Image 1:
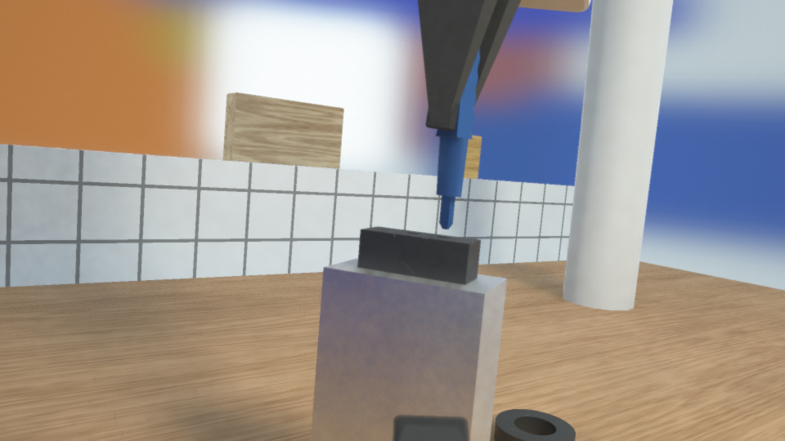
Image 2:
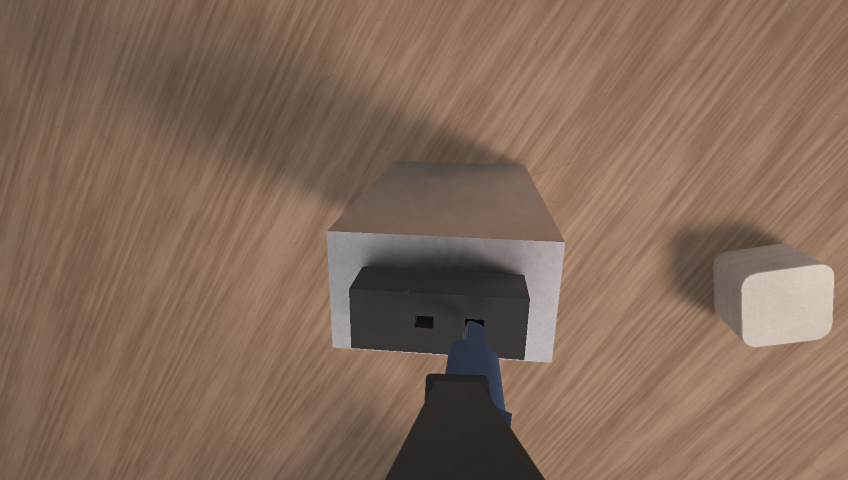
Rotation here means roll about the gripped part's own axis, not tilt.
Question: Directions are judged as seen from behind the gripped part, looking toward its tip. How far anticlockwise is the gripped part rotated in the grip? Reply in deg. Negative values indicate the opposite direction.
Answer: -19.3

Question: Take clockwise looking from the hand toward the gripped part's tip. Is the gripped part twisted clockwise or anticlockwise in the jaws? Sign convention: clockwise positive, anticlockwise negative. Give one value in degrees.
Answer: +19.3

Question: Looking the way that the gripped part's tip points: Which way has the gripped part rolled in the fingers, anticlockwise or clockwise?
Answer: Clockwise

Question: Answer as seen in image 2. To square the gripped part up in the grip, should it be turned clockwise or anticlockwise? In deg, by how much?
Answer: Anticlockwise, 19.3 degrees
